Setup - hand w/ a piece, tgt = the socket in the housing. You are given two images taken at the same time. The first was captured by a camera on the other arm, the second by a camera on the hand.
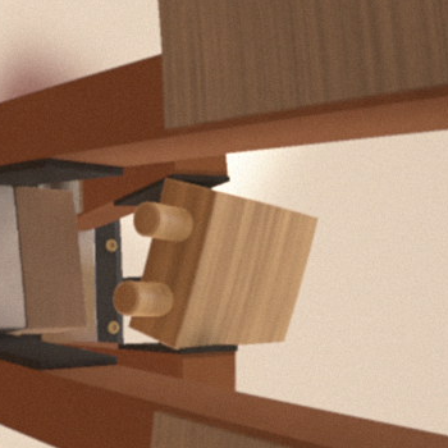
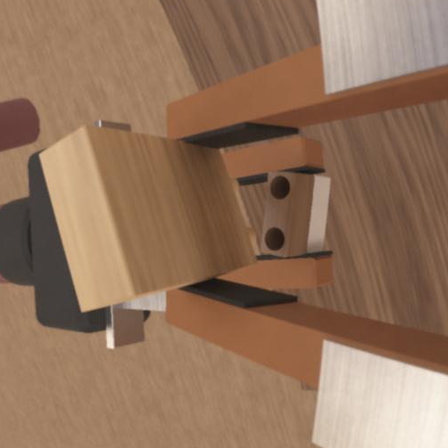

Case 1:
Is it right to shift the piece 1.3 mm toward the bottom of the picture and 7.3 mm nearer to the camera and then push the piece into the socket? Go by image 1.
Not yet. That move goes the wrong way. Tilt the piece's rear end 10 degrees nearer to the camera, pivoting on its leading end. Twist it 27 degrees clockwise, as seen from its rear end. Shift the piece 1.3 mm toward the bottom of the picture and 7.3 mm further from the camera. Then guide it straight in.

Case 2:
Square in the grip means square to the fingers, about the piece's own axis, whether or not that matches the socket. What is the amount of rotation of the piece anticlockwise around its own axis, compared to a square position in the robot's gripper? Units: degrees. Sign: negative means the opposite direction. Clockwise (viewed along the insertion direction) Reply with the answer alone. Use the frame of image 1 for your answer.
20

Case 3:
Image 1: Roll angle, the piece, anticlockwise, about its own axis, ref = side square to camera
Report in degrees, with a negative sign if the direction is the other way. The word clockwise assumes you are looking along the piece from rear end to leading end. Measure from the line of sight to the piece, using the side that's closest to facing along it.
12
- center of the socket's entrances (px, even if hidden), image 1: [65, 262]
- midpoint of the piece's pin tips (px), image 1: [135, 259]
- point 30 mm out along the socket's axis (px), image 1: [157, 265]
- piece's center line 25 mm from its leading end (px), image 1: [191, 264]
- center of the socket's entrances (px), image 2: [277, 213]
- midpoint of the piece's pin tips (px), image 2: [237, 212]
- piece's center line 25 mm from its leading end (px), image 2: [204, 213]
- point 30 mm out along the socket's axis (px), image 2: [230, 213]
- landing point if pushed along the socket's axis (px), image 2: [260, 211]
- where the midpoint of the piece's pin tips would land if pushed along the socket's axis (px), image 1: [86, 257]

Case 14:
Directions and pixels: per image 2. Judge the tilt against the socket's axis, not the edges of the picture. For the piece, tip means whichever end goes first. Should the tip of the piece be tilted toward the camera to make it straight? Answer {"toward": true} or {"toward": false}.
{"toward": true}

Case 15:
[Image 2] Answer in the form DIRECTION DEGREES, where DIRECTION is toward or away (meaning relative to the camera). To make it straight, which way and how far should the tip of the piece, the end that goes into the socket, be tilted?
toward 10

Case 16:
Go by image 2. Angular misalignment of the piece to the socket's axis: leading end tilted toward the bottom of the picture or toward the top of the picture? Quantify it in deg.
1 degree up
